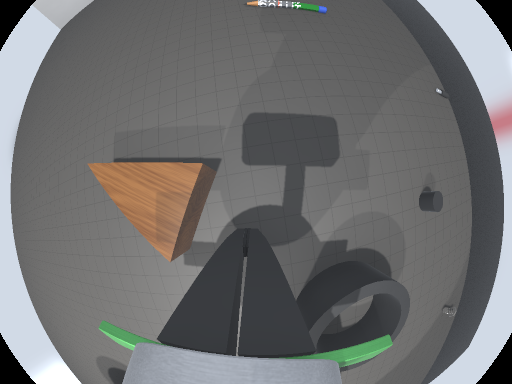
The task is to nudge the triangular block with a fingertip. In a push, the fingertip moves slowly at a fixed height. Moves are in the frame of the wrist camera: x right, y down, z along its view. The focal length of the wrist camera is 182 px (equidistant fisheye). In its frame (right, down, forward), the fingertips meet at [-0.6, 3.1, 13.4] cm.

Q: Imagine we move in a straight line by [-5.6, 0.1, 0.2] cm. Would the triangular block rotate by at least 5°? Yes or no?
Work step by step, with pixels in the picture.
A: The push goes from [247, 233] to [179, 231].
In the picture, it goes mostly left.
The center of mass is at [153, 194]. Projected to the push's height, it's at [158, 194].
The push's line passes below the center of mass.
Pushing left, below the center of mass, turns it clockwise.
Answer: Yes
